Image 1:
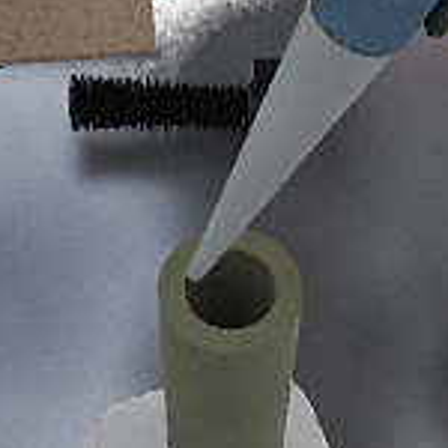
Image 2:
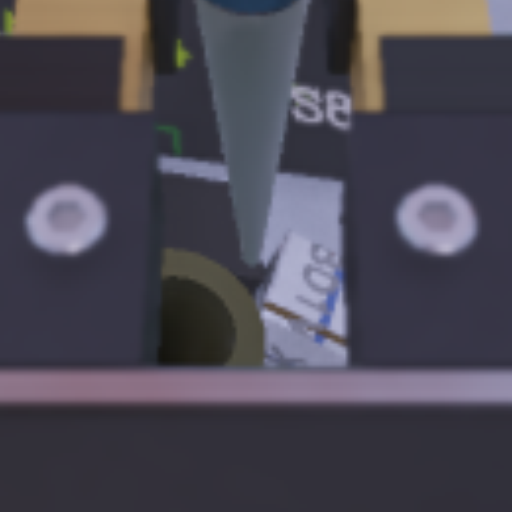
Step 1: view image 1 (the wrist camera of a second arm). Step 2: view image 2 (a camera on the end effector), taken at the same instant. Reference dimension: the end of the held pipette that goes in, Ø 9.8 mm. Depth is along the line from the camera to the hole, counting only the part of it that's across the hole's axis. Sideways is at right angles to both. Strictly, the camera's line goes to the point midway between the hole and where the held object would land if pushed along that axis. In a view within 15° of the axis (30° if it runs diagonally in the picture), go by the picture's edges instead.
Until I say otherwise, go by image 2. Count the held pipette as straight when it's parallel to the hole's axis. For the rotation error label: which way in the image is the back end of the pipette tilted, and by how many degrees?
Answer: Left, 16°
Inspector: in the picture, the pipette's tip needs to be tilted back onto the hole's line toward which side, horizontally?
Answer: Left
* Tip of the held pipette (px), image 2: (252, 256)
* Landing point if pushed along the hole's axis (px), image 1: (195, 312)
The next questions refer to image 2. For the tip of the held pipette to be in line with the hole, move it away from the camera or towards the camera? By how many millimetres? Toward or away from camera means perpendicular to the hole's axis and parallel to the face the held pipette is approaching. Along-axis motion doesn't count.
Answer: 5 mm towards
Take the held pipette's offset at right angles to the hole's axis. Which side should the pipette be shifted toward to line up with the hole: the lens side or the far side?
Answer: the lens side
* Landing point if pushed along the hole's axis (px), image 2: (222, 303)
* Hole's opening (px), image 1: (230, 288)
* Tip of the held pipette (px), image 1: (194, 274)
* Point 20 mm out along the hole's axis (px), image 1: (233, 201)
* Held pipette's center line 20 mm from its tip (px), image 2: (252, 148)
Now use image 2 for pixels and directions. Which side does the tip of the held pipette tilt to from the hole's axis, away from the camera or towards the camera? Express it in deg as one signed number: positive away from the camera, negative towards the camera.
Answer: +13
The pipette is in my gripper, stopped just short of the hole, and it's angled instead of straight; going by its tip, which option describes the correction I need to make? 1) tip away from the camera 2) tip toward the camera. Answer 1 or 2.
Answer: 2
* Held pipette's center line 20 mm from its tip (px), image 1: (256, 177)
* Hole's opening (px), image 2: (182, 326)
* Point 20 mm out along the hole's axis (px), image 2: (247, 220)
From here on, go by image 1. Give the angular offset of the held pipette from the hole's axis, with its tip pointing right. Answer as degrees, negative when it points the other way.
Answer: -20
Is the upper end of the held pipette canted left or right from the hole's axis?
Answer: Right
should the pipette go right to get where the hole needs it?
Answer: yes
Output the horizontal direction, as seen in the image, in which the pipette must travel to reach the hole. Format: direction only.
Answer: right
